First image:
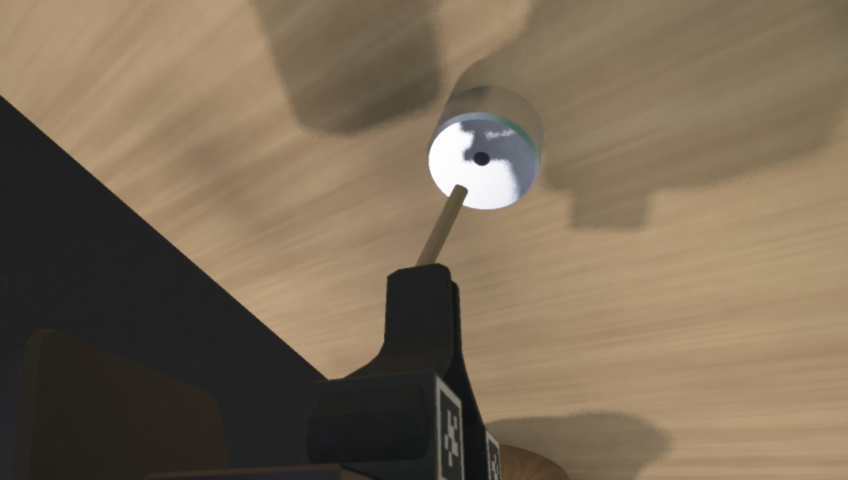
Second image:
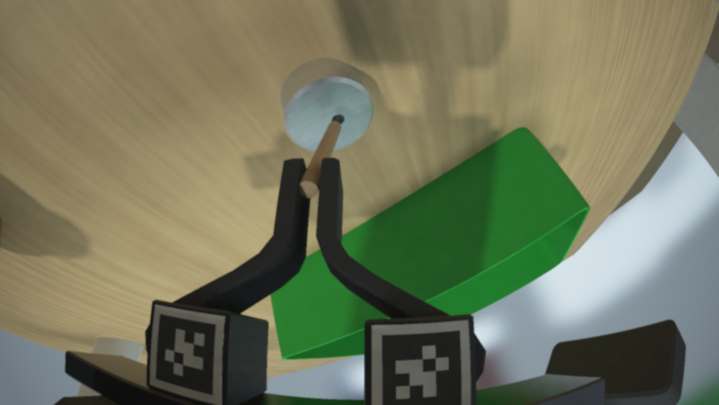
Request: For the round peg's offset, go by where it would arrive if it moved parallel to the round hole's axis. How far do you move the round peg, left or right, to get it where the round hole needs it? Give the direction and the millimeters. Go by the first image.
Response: 2.8 mm right

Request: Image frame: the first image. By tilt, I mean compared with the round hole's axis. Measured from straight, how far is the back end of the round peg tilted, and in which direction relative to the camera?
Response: 26°, away from the camera

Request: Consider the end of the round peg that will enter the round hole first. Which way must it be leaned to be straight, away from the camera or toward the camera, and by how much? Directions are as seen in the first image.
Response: Away from the camera, 26°

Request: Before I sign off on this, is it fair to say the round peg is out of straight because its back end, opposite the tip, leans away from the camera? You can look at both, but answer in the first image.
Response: Yes

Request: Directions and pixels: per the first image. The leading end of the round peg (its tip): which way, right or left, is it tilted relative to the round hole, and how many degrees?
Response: Right, 8°

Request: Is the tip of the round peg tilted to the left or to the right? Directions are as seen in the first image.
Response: The tip is tilted to the right.

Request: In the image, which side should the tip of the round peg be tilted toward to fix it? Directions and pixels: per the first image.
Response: Left

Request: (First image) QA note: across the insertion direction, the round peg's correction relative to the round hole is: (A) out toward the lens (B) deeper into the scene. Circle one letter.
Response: A

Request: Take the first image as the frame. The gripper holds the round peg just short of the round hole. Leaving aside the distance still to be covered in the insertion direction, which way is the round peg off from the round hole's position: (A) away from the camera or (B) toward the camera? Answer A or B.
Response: A
